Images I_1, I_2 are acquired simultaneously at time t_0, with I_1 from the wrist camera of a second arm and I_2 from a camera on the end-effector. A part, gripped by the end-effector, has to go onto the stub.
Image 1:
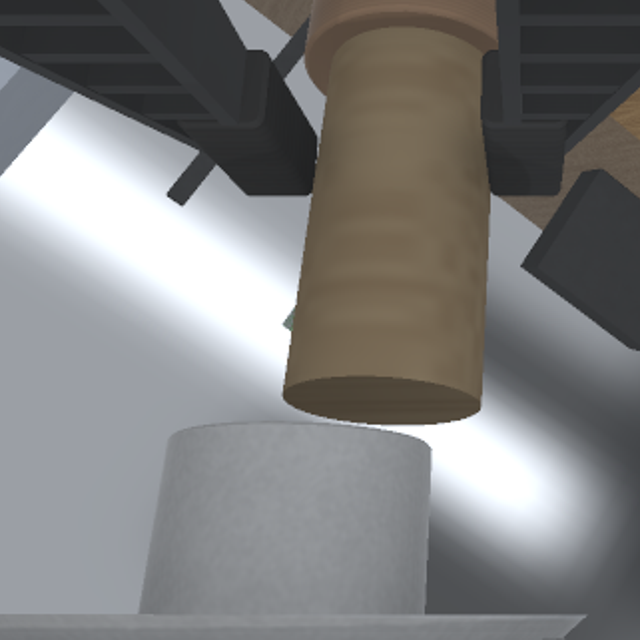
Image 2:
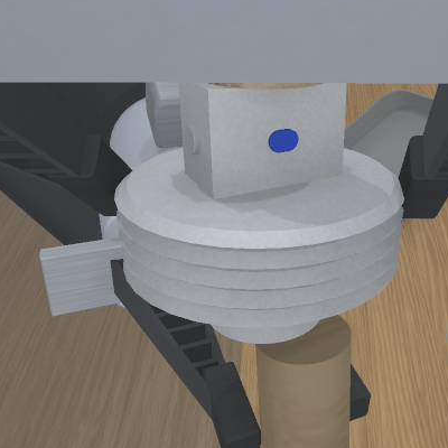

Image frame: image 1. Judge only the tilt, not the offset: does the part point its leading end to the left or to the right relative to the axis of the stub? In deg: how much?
2 degrees left
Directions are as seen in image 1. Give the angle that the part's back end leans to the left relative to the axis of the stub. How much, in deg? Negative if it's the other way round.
-2
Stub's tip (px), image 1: [382, 403]
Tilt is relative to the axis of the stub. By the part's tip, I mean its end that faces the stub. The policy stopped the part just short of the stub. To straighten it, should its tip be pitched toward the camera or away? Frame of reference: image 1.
Its tip should be pitched away from the camera.
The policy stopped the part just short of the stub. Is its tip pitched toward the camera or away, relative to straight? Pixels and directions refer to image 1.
Its tip is pitched toward the camera.
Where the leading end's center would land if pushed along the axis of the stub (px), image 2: [266, 328]
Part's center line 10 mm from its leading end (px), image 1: [292, 549]
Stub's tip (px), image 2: [303, 333]
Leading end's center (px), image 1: [303, 444]
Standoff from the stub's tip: 5.8 mm
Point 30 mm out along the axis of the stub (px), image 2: [300, 212]
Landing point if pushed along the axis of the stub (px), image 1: [311, 389]
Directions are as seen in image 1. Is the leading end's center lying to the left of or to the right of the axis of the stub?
Left
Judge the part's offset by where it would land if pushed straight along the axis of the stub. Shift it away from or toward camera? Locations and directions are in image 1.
Away
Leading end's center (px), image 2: [265, 307]
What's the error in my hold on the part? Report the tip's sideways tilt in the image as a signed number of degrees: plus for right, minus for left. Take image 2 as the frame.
-2°
